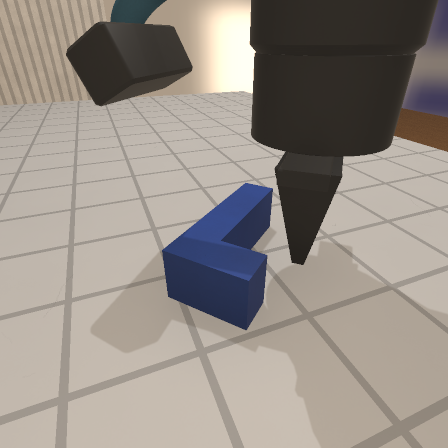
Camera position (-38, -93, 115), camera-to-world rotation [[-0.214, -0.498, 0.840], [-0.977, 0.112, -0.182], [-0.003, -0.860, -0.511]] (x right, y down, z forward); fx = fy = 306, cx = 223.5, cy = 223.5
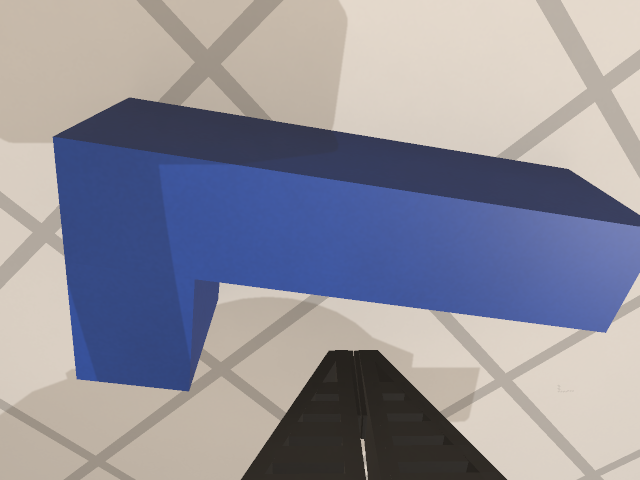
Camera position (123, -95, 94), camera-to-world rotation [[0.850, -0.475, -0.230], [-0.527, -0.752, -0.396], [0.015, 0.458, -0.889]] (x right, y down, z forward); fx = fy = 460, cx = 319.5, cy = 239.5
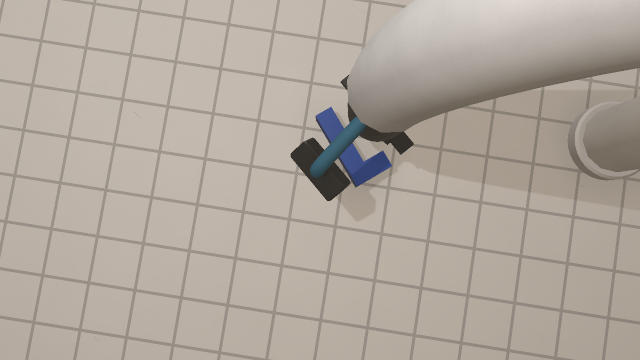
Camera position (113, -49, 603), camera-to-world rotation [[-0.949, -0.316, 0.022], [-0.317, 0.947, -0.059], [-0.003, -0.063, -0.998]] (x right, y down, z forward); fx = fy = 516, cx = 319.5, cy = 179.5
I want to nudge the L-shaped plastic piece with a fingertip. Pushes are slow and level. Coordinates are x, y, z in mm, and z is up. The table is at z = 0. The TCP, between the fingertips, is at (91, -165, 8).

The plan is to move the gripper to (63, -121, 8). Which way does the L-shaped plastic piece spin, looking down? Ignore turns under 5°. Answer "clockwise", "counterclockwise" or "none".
clockwise
